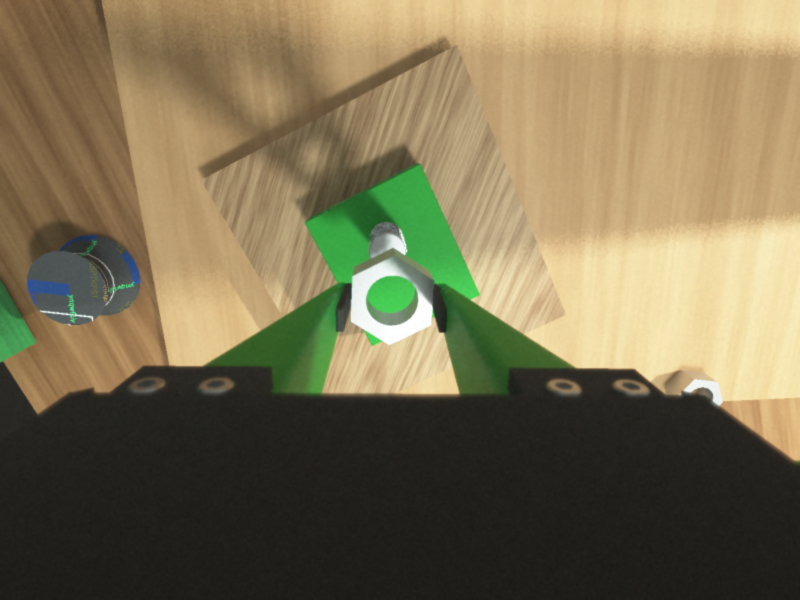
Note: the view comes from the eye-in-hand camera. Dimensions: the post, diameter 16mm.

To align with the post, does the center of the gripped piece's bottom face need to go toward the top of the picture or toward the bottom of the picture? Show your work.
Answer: Leading end at (390, 289), post at (387, 251)
Gap along the axis ≈ 36.4 mm
Pushed straight on, it lands at (388, 266)
Its miss has a component of 14.2 px toward the bottom of the picture
Scale that way ≈ 2.36 px/mm
Offset = 14.2 / 2.36 = 6.0 mm
Final answer: up
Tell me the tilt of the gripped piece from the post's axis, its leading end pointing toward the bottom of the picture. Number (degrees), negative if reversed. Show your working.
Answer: Leading end at (390, 289)
10 mm back along its center line: (391, 297)
If it were straight, that would be at (391, 297)
The difference has a component of 0.1 px toward the bottom of the picture
At about 2.96 px/mm, that's 0.1 / 2.96 = 0.0 mm
Its rear end leans asin(0.0 / 10) = 0° that way
Final answer: 0
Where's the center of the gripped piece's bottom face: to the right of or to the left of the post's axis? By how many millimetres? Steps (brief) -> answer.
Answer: Leading end at (390, 289), post at (387, 251)
Gap along the axis ≈ 36.4 mm
Pushed straight on, it lands at (388, 266)
Its miss has a component of 1.2 px right
Scale that way ≈ 2.41 px/mm
Offset = 1.2 / 2.41 = 0.5 mm
Final answer: right, 0.5 mm
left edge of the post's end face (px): (370, 252)
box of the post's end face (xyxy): [370, 234, 404, 269]
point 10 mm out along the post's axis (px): (387, 256)
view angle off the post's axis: 11°
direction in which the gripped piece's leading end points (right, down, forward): [-0.06, -0.29, 0.95]
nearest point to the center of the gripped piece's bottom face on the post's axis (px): (388, 272)
